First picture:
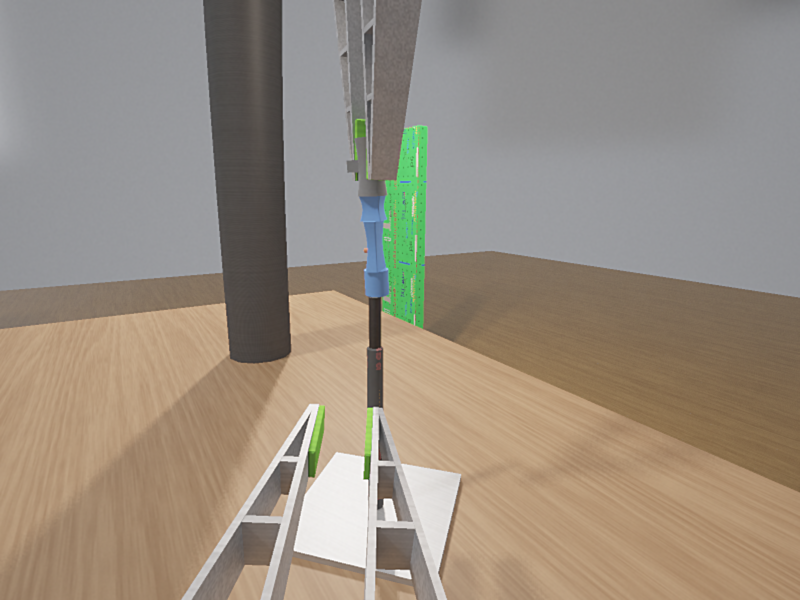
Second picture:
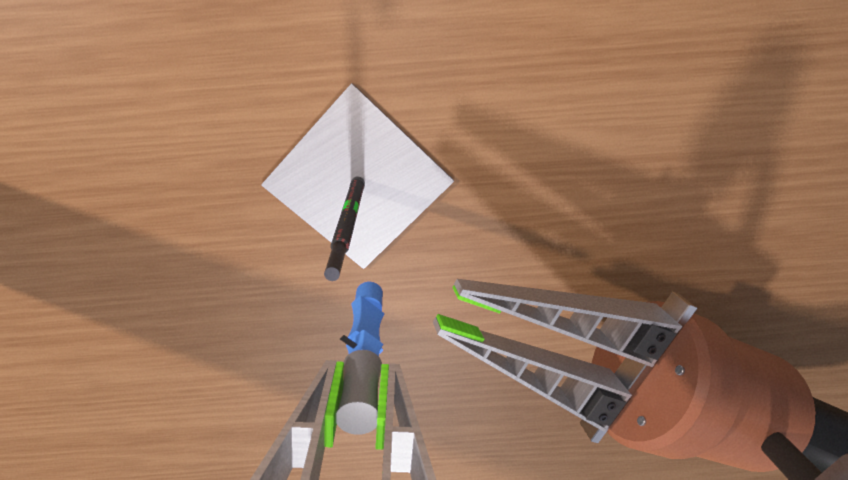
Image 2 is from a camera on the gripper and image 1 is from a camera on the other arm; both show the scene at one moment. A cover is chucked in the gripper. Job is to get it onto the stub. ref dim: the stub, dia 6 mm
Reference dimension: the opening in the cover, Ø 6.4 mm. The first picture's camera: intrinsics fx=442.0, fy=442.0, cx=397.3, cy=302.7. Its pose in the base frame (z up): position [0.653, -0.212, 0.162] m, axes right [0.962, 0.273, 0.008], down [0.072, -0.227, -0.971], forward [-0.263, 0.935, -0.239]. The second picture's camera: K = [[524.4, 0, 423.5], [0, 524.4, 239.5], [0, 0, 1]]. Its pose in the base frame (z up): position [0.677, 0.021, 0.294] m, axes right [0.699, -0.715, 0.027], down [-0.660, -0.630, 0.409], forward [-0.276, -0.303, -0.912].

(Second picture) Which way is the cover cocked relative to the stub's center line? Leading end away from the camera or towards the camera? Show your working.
If it were straight, the cover would be seen about 30° from end-on
It's seen about 33° from end-on
Its tail end leans 33 - 30 = 3° away from the camera, so its leading end points towards the camera
Final answer: Towards

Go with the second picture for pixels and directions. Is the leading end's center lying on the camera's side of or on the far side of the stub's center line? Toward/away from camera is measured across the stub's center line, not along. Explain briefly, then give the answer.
The second picture: leading end at [369, 292], stub at [331, 274]
The first picture: leading end at [377, 294], stub at [374, 296]
Let g be the gap along the axis, d the offset away from the second picture's camera, and s the offset to the right in the second picture
s ≈ 15.3 mm
In the second picture it looks 2.9 mm out along the axis: 0.48 g + 0.87 d - 0.07 s = 2.9
In the first picture it looks 0.8 mm out along the axis: 0.97 g - 0.05 d - 0.22 s = 0.8
Solving: g = 4.4 mm, d = 2.1 mm
Final answer: Far side

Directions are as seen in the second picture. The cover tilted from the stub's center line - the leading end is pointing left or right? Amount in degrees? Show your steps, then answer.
Leading end at [369, 292]
50 mm back along its center line: [360, 385]
If it were straight, that would be at [357, 378]
The difference has a component of 4.6 px right
At about 3.41 px/mm, that's 4.6 / 3.41 = 1.3 mm
Its tail end leans asin(1.3 / 50) = 1° that way, so its leading end points left
Final answer: Left, 1°

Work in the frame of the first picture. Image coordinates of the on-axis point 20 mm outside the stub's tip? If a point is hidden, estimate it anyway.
[374, 253]

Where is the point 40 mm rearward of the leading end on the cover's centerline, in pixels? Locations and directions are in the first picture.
[372, 198]

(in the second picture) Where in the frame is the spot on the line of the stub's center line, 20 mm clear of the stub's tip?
[324, 301]

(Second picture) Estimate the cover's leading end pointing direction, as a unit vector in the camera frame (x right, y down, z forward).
[-0.04, -0.46, 0.89]

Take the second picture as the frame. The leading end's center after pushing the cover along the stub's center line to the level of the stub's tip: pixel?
[370, 286]

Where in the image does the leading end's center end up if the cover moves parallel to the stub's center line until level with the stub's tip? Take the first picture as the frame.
[377, 304]
